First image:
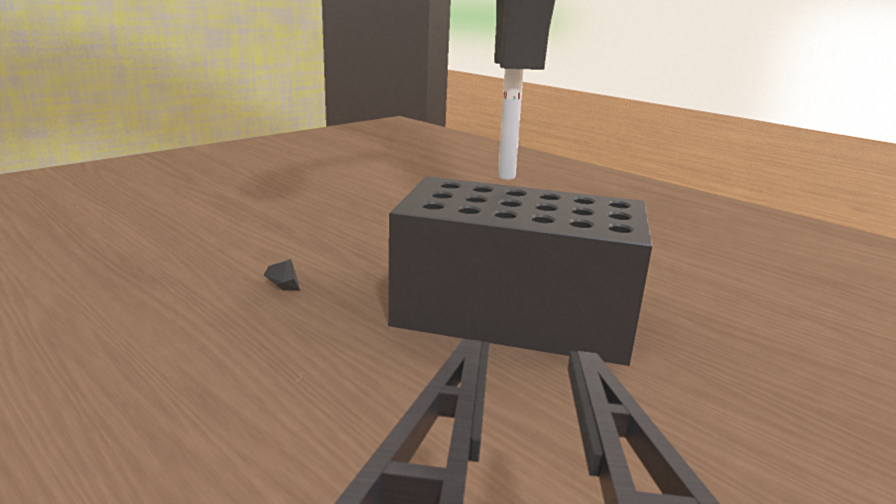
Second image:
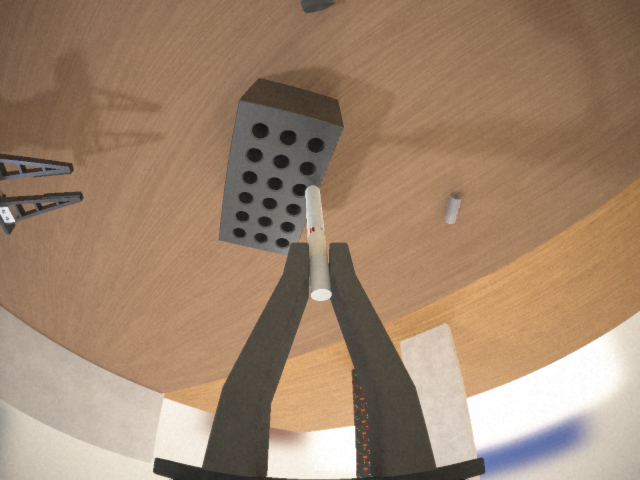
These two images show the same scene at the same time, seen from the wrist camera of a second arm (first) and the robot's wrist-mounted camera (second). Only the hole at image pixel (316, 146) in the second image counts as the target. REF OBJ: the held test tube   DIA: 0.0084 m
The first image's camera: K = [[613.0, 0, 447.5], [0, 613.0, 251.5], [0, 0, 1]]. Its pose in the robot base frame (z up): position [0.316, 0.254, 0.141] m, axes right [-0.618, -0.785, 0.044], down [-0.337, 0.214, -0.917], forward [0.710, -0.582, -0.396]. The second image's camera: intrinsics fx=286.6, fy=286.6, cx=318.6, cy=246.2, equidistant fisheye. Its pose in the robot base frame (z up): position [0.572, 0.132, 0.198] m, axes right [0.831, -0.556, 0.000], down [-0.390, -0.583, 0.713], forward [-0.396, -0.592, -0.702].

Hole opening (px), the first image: (450, 185)
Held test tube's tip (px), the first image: (506, 177)
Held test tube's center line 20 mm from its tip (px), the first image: (509, 135)
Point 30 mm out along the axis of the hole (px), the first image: (453, 122)
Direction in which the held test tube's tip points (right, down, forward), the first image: [-0.04, 0.94, 0.34]
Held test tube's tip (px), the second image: (312, 190)
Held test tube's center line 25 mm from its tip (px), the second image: (314, 218)
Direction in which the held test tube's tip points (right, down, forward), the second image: [-0.06, -0.71, 0.70]
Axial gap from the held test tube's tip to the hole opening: 4.9 mm
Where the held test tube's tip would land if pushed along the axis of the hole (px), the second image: (312, 186)
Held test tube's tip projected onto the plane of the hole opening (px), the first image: (505, 187)
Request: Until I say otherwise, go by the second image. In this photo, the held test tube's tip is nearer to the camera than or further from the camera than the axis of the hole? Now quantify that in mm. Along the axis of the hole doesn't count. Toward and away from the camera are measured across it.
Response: 26.5 mm further
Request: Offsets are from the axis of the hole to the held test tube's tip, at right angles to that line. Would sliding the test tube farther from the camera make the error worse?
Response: Yes
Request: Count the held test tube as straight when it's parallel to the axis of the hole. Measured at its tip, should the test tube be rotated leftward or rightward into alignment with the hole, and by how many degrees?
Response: Rightward, 4°
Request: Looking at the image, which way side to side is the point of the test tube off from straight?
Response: Left
